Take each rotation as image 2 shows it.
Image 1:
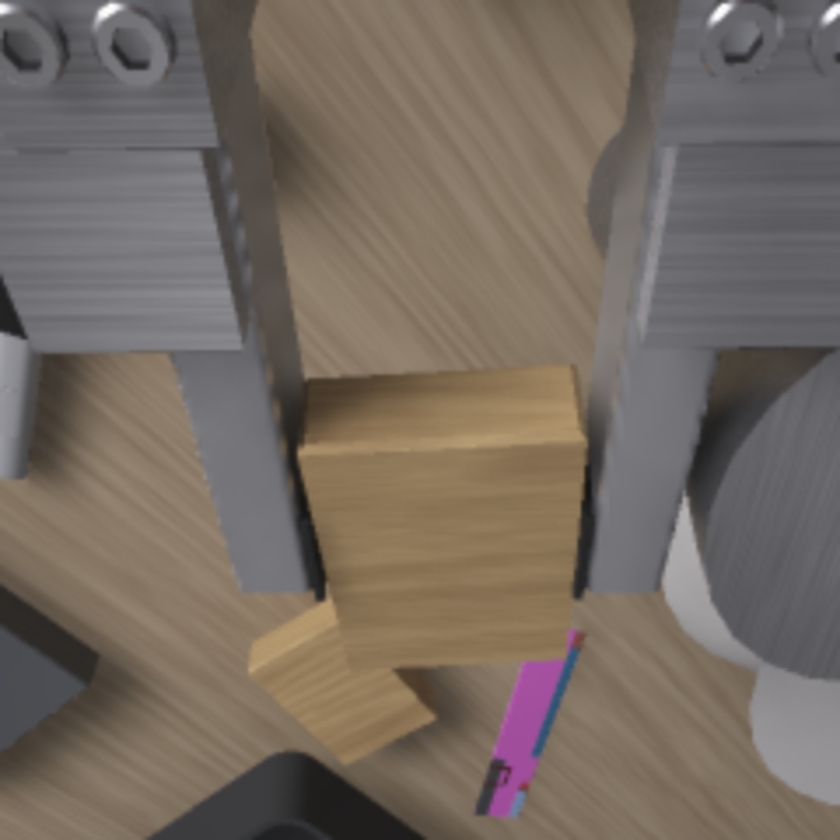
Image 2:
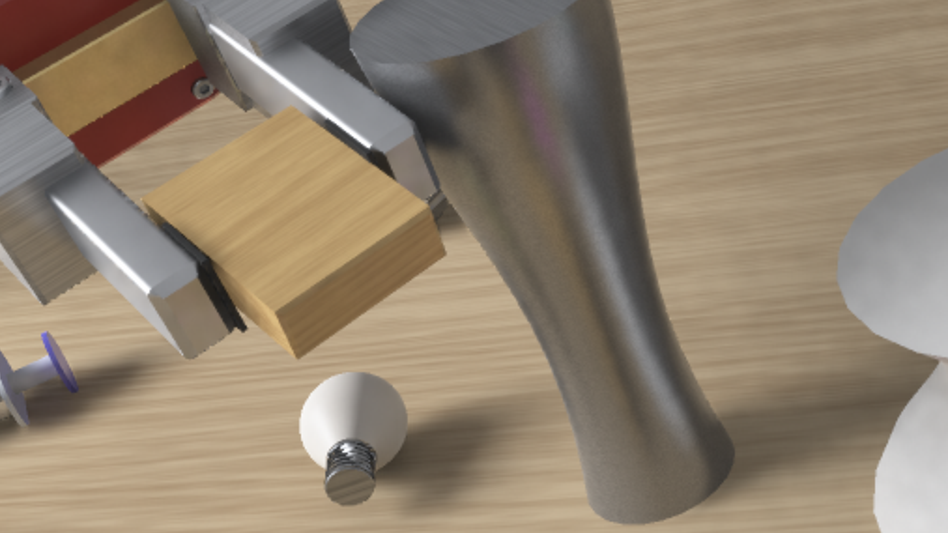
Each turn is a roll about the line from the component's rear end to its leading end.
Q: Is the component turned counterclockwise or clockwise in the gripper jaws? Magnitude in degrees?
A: 2° clockwise
